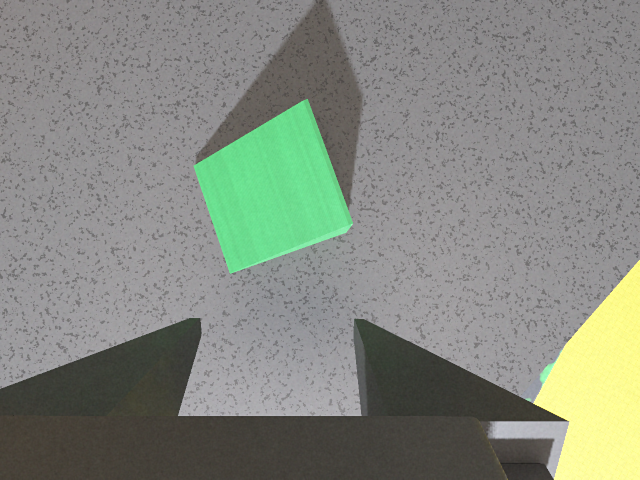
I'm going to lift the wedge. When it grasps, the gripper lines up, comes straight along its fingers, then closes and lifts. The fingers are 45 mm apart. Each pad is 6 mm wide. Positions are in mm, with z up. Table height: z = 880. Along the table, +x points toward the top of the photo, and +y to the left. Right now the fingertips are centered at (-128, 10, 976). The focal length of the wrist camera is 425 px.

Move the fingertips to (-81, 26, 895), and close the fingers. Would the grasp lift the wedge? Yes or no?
No
